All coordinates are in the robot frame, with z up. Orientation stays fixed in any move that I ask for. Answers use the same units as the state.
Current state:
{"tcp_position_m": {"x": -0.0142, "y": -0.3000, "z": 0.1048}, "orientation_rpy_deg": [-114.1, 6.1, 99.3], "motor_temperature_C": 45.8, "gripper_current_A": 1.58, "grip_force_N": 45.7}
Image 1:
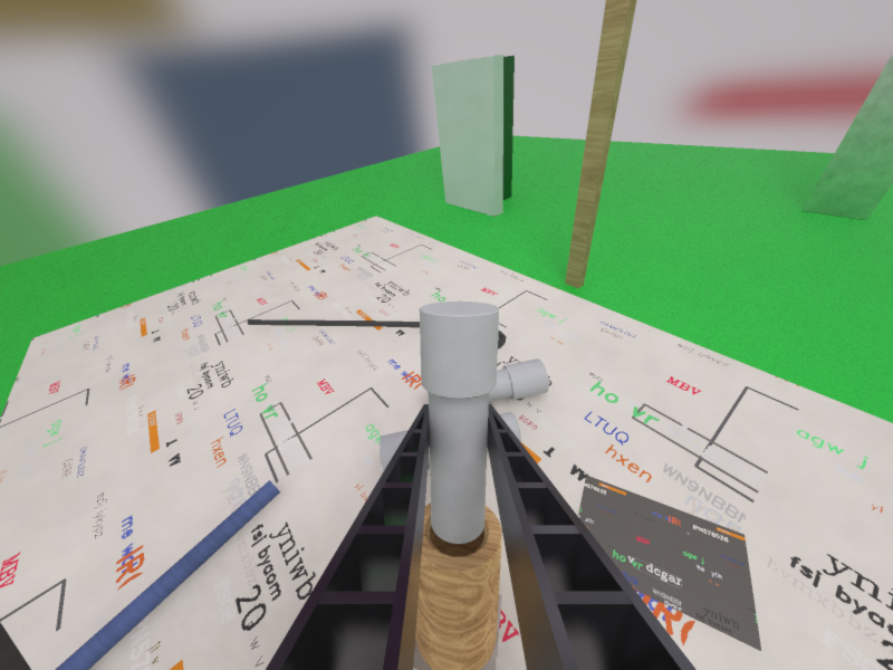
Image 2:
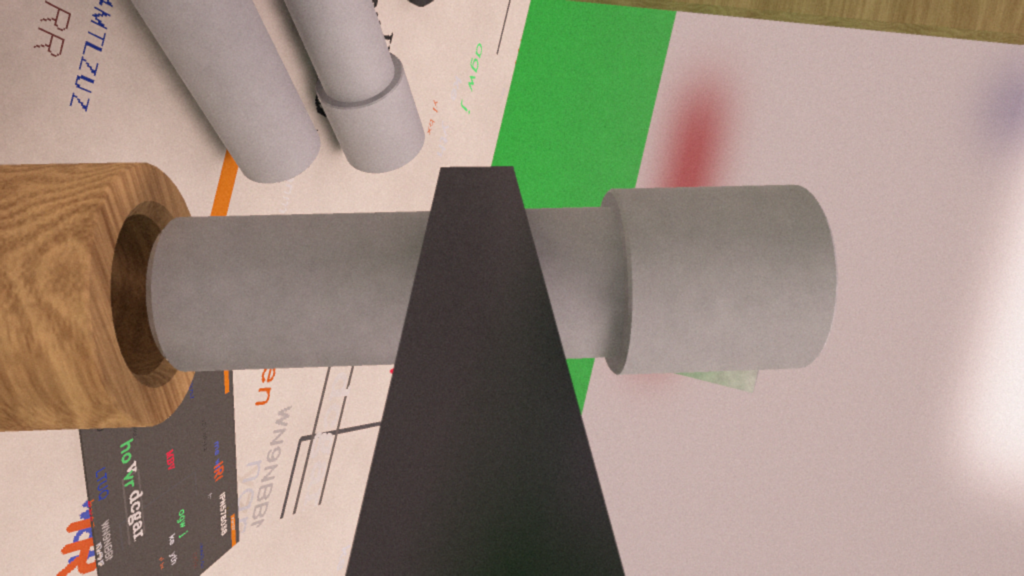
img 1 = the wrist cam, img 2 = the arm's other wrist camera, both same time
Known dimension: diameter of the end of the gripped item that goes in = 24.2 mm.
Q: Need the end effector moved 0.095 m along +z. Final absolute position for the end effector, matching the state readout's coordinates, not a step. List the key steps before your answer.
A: Now at {"x": -0.0142, "y": -0.3000, "z": 0.1048}
Move by {"x": 0.0000, "y": 0.0000, "z": 0.0950}
x: -0.0142 + 0.0000 = -0.0142
y: -0.3000 + 0.0000 = -0.3000
z: 0.1048 + 0.0950 = 0.1998
Answer: {"x": -0.0142, "y": -0.3000, "z": 0.1998}
